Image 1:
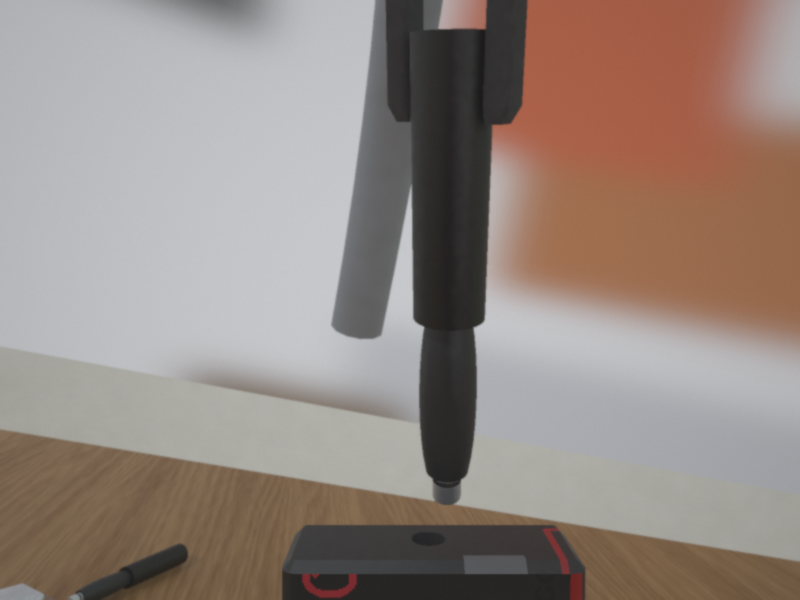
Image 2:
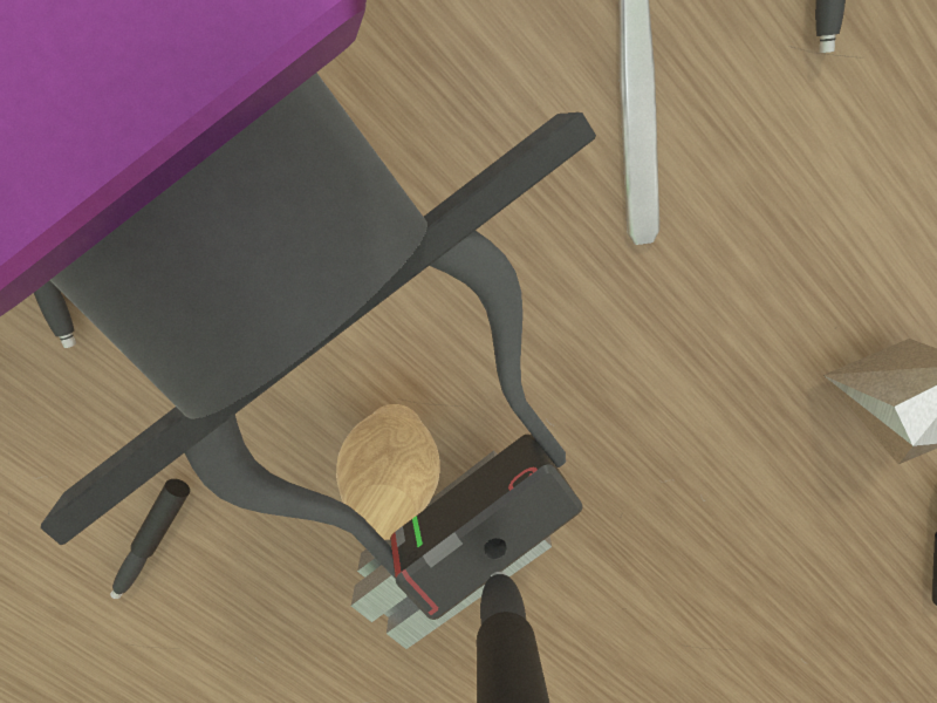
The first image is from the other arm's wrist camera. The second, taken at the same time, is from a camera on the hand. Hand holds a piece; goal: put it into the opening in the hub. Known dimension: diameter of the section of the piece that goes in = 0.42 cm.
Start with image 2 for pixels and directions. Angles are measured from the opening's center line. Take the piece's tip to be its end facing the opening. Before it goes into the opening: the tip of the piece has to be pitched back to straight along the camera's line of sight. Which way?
Toward the lens
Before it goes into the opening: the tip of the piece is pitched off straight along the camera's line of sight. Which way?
Away from the lens
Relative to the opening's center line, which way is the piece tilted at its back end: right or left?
Left
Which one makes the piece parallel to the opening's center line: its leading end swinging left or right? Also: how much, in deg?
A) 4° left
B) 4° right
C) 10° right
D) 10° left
A
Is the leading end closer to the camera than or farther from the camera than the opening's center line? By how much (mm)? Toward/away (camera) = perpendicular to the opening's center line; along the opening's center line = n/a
4.2 mm farther
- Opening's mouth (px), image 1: [428, 538]
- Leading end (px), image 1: [446, 496]
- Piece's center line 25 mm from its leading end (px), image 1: [448, 341]
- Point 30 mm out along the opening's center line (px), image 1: [428, 329]
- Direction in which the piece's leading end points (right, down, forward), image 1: [0.01, 0.94, 0.34]
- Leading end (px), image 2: [499, 581]
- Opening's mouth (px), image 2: [495, 548]
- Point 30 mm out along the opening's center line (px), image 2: [532, 644]
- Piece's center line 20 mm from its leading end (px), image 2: [503, 620]
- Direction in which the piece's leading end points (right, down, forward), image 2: [0.00, -0.02, 1.00]
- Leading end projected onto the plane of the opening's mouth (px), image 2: [494, 568]
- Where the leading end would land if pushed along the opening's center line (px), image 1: [446, 528]
